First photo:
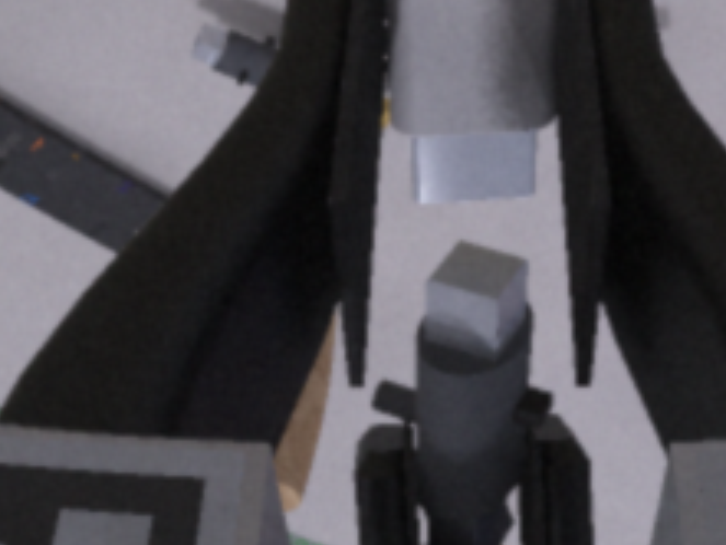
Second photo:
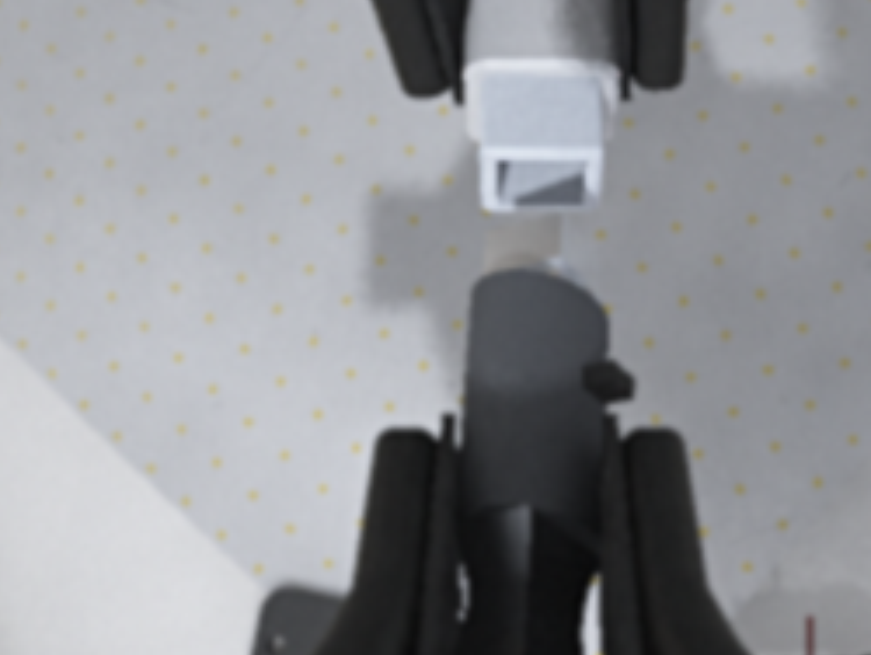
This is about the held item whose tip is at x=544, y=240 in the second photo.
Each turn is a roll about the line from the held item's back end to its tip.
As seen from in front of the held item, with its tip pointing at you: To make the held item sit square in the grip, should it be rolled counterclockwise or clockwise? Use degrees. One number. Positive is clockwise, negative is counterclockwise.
-29

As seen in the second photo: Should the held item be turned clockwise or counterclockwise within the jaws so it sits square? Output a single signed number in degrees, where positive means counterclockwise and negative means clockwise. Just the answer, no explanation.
-29

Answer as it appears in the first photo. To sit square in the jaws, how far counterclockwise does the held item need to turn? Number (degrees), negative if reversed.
+29

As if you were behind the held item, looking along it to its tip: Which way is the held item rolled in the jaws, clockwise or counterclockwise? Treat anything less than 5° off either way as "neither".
counterclockwise
